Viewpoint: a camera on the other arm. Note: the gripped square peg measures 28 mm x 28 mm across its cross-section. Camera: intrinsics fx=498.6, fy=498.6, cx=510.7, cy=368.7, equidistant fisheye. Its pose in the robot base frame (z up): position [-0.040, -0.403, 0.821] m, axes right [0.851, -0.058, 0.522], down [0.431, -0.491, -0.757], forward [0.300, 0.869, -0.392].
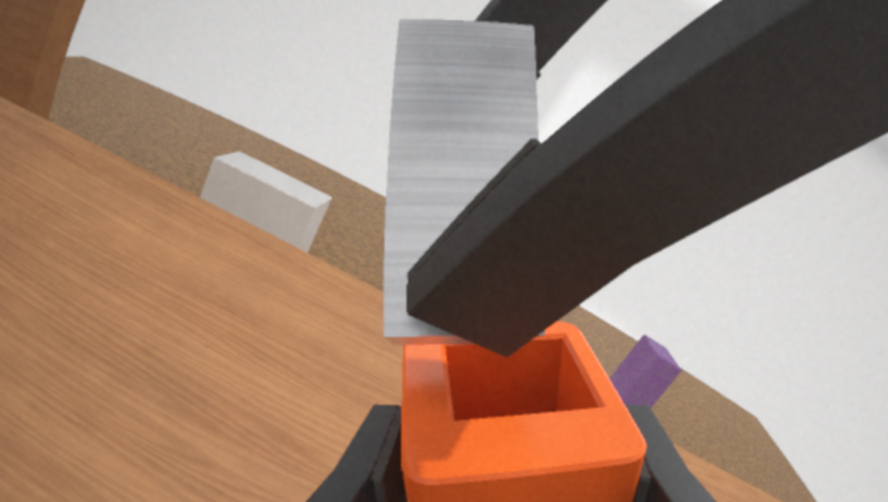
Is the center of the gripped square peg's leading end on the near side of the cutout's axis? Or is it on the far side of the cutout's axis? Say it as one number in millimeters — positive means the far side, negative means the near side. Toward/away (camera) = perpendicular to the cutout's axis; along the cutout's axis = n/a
-8
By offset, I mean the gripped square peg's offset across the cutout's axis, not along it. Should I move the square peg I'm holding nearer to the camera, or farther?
I should move it farther.
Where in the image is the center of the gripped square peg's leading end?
(459, 340)
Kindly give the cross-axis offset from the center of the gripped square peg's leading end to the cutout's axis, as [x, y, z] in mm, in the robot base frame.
[10.1, 7.8, 6.5]
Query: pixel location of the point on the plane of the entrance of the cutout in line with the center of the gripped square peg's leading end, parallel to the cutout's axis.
(461, 391)
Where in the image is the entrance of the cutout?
(515, 371)
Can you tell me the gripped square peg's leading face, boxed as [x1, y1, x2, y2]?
[383, 335, 545, 345]
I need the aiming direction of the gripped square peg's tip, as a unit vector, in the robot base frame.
[0.45, -0.49, -0.75]
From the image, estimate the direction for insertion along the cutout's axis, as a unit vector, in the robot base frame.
[0.51, 0.06, -0.86]
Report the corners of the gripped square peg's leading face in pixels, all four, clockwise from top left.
(383, 336), (545, 335), (516, 343), (393, 345)
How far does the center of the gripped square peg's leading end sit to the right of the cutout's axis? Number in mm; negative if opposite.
-12
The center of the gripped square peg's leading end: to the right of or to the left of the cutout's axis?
Left
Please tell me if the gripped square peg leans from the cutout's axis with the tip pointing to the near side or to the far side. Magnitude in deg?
33° to the near side
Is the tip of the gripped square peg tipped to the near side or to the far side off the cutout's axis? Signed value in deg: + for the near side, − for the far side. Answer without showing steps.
33
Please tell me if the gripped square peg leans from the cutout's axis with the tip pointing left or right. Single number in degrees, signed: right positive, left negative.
1
